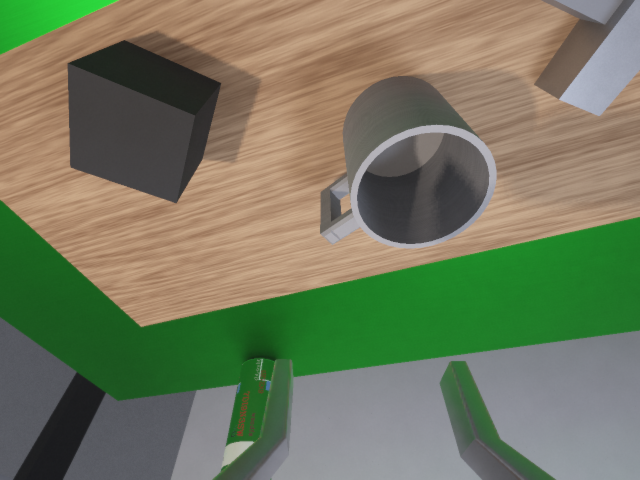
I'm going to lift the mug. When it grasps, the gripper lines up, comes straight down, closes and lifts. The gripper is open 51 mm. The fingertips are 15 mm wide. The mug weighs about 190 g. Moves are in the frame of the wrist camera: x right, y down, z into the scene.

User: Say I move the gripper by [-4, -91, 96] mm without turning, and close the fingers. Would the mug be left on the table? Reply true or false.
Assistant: false

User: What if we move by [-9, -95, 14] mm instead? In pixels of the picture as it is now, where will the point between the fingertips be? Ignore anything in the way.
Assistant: [339, 106]

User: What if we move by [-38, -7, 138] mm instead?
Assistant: [290, 290]

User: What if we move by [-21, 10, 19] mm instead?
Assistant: [309, 379]

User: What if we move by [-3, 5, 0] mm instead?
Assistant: [358, 386]

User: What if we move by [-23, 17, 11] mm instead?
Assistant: [302, 408]

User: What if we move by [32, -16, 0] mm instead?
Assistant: [463, 326]

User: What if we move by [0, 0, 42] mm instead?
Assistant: [354, 336]
